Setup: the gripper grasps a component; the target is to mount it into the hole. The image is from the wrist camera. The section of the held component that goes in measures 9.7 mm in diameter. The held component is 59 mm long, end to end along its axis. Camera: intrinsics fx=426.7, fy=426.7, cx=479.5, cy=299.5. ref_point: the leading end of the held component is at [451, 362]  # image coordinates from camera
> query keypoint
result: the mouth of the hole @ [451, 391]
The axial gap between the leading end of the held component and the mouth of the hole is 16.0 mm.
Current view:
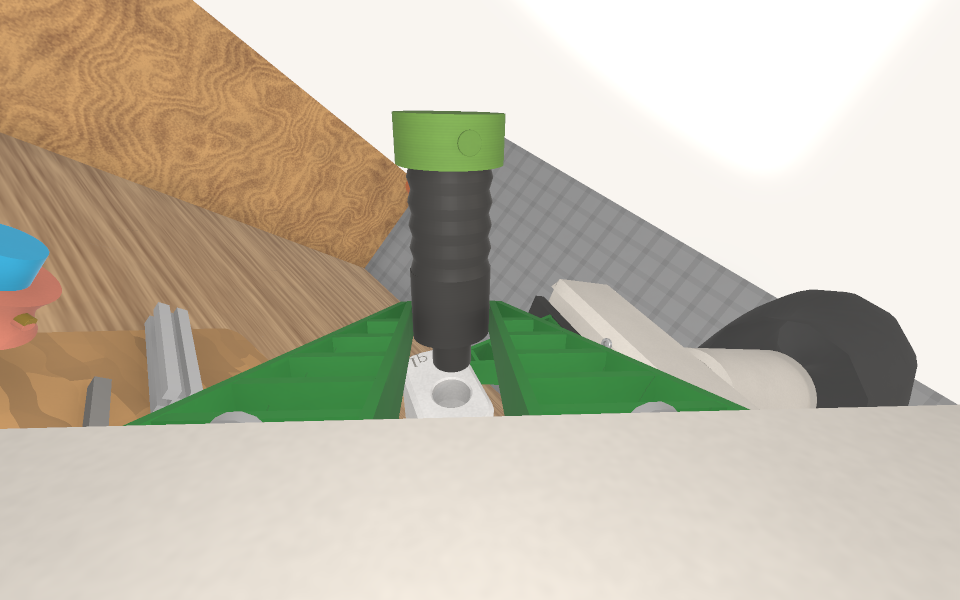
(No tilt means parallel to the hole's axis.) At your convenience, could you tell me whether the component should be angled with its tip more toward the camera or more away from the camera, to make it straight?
Away

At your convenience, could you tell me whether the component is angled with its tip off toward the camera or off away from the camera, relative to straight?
Toward

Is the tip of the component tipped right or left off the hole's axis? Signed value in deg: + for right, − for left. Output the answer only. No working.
0

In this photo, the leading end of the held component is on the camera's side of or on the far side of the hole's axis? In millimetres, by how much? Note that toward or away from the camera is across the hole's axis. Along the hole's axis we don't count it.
camera's side, 5 mm

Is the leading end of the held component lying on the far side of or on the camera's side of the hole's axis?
camera's side
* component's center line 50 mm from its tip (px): [449, 158]
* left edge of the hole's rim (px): [432, 392]
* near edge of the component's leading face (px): [451, 372]
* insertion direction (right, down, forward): [-0.03, 0.83, 0.56]
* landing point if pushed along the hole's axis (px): [452, 405]
